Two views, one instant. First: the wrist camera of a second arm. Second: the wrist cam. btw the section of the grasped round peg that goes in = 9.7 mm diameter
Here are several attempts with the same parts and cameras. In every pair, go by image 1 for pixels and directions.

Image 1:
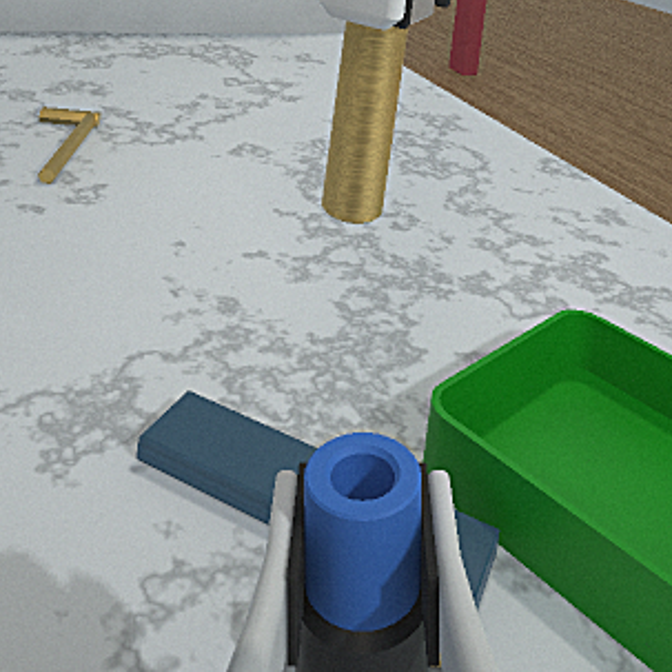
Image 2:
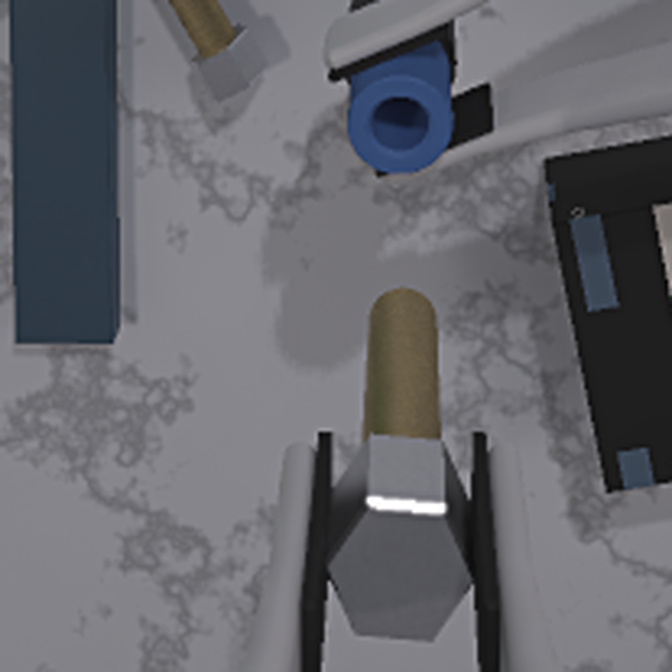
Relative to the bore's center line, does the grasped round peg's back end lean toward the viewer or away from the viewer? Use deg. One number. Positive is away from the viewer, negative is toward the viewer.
-3
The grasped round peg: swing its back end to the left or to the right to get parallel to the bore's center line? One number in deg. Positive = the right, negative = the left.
-8
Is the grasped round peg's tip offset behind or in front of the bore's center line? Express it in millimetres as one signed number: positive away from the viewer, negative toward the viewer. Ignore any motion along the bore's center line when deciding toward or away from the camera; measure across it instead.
0.0
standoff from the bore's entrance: 41.9 mm

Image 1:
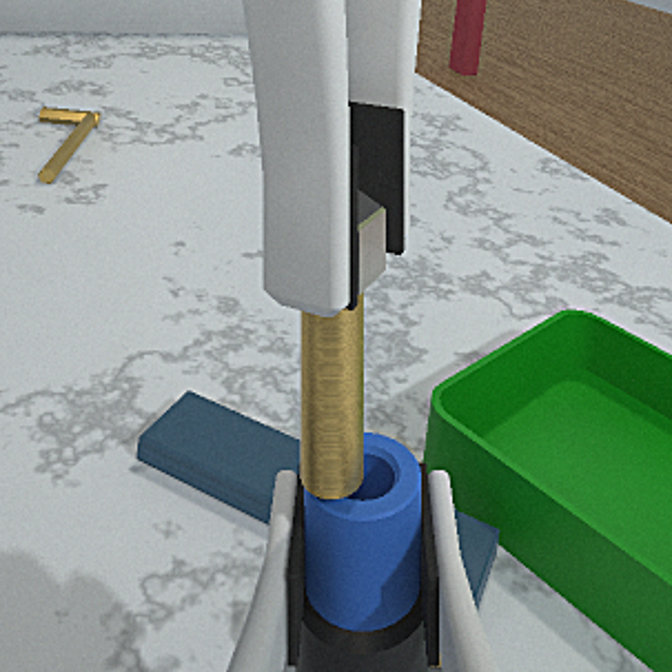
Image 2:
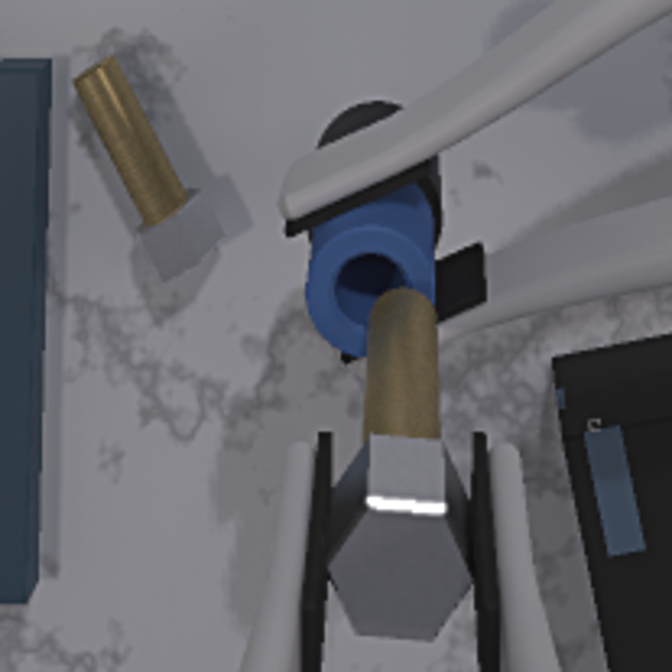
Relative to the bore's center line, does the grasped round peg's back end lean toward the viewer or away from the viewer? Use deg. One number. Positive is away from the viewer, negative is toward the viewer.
0
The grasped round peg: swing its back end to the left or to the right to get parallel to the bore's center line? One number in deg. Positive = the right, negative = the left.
0
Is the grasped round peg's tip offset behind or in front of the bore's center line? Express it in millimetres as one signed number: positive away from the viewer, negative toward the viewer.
-2.8
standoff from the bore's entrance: 1.2 mm

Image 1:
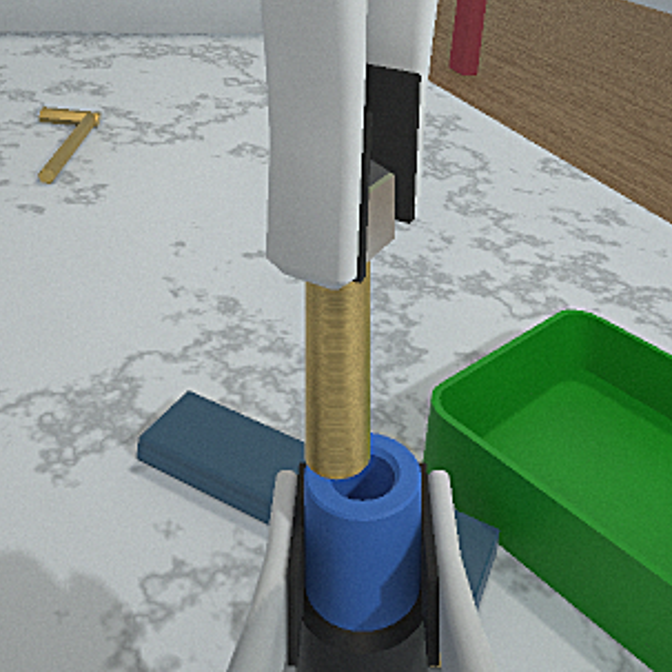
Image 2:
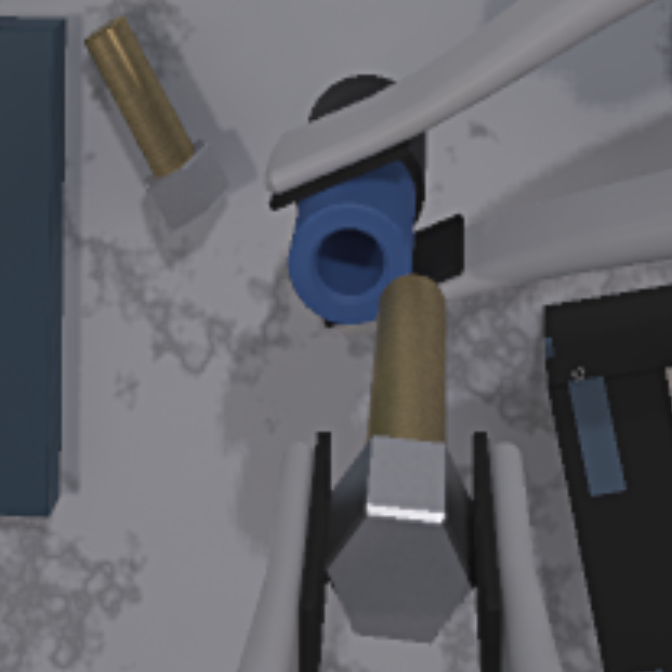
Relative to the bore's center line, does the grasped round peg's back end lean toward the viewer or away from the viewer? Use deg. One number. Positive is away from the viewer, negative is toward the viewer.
0
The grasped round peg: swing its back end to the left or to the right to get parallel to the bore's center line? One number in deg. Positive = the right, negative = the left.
0
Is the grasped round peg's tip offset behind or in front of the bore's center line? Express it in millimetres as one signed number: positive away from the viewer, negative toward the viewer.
-8.8
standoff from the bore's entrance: 8.9 mm

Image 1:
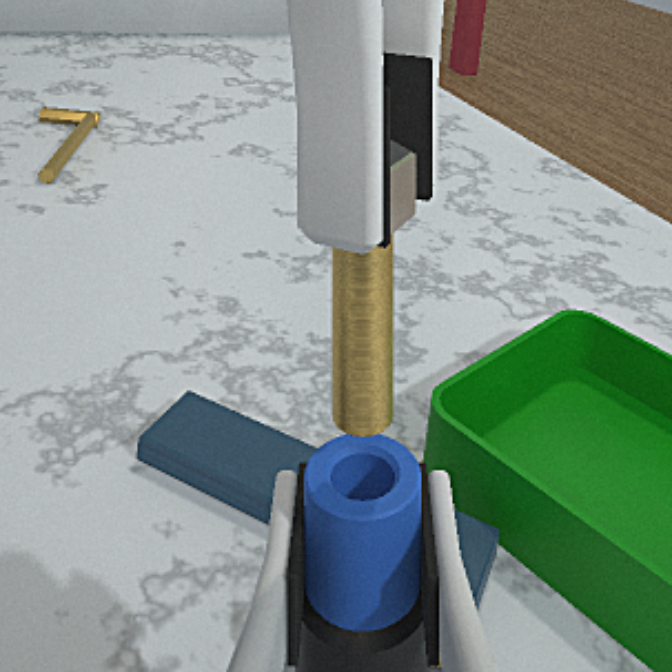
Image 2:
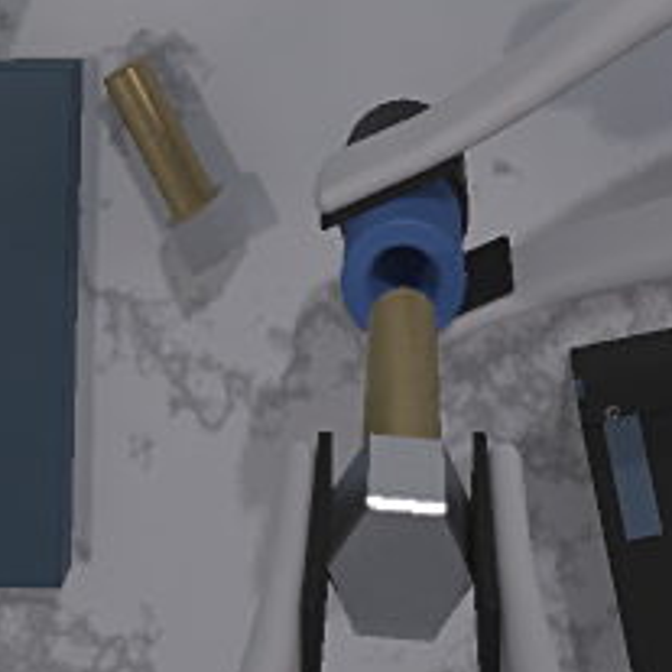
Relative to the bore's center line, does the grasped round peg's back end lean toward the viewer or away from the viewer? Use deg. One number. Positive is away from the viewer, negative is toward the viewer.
0
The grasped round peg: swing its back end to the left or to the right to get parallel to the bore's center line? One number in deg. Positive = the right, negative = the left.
0
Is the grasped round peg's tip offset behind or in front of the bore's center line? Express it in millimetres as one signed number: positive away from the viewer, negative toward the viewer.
0.0
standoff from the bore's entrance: 8.6 mm
